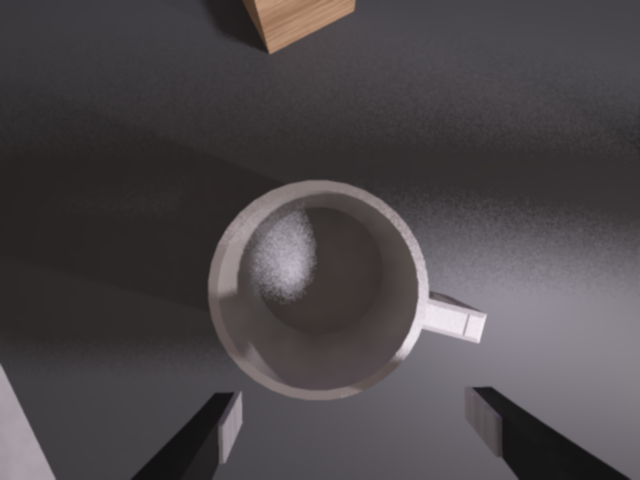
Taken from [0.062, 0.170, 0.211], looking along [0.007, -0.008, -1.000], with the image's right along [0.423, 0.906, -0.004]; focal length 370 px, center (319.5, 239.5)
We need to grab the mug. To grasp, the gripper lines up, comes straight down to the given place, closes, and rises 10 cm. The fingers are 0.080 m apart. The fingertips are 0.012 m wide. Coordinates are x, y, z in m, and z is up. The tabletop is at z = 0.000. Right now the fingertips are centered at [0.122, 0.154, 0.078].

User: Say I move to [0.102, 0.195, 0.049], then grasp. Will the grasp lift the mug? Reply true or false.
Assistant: true

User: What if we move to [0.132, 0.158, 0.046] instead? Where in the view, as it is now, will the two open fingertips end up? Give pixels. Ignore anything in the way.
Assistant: [273, 390] and [452, 386]

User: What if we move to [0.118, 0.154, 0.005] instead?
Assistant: [267, 340] and [411, 337]
